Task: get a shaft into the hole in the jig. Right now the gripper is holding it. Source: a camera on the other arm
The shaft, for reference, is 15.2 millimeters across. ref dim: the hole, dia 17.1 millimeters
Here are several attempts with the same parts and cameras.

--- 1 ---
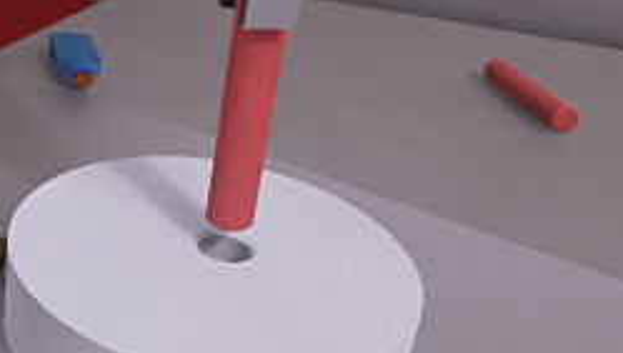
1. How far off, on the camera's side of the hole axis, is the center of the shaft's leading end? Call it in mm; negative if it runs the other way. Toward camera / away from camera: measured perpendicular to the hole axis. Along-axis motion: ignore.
0.0
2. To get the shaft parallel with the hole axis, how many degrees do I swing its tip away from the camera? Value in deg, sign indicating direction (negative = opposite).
0

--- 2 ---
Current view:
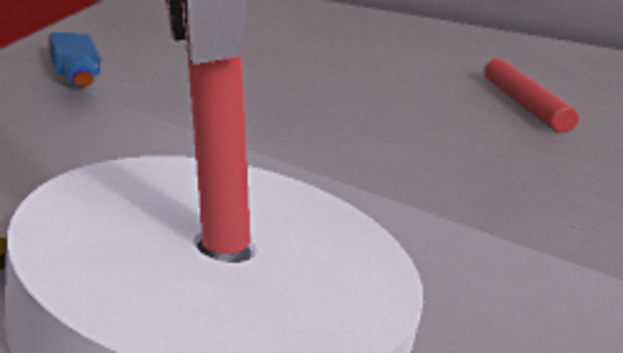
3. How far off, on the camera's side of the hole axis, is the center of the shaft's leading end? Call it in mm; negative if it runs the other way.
1.8
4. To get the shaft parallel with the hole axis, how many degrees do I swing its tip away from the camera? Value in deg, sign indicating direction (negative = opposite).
-4

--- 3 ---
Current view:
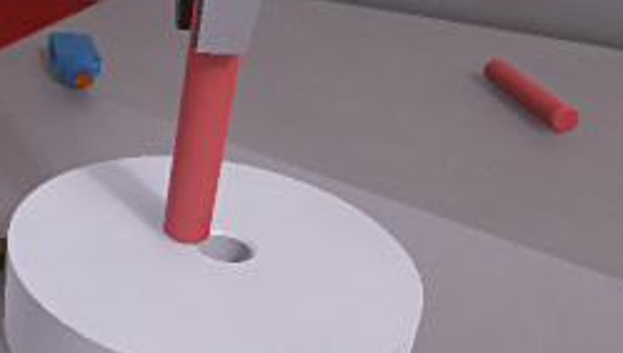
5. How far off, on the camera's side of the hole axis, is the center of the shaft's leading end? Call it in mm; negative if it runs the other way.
-1.1
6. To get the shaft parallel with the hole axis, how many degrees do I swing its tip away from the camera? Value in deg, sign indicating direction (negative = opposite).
-3

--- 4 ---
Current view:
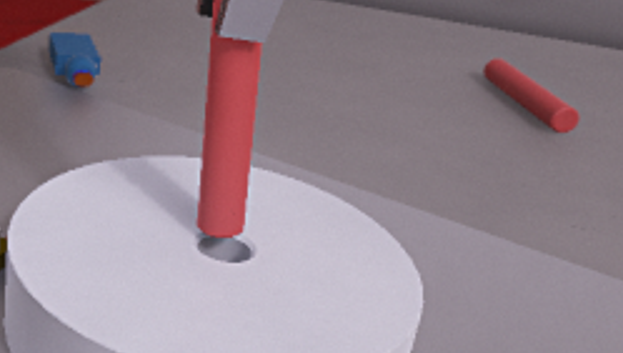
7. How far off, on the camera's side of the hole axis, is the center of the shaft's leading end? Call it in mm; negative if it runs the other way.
-5.0
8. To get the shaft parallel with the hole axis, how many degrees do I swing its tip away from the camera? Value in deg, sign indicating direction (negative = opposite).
3

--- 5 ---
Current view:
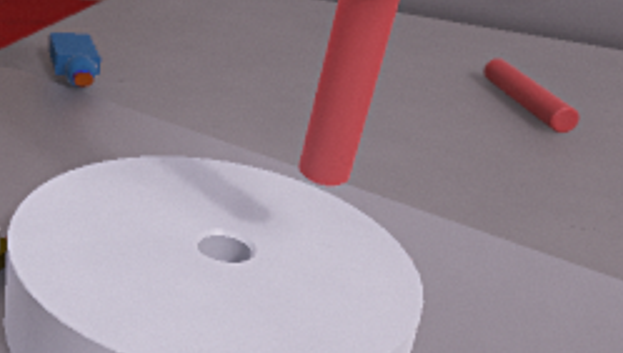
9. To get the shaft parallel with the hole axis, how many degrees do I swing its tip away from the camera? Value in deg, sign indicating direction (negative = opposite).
-6

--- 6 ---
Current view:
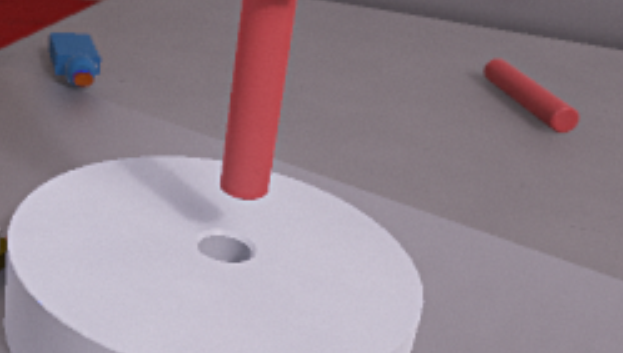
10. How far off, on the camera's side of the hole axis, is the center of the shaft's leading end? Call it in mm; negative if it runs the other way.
-4.5

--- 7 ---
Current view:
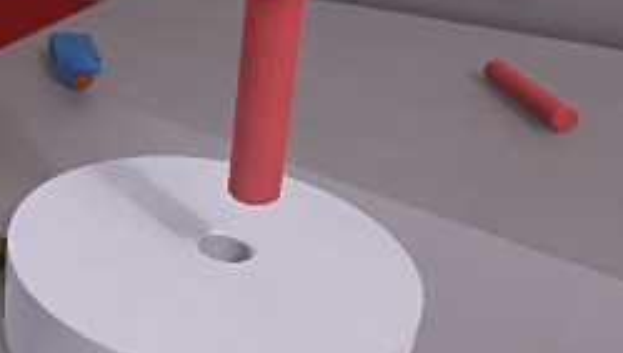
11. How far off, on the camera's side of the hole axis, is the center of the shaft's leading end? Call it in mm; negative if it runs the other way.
13.0
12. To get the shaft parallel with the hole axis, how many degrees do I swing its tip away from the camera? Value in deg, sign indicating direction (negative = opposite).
-2

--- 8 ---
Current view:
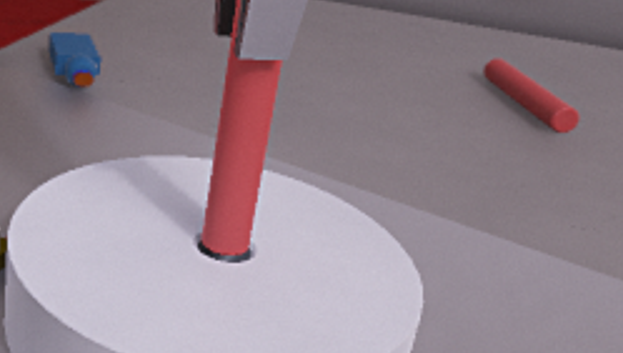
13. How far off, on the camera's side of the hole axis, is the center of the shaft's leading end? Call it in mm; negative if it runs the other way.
0.0
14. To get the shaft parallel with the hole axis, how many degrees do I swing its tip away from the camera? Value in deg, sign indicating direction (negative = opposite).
0
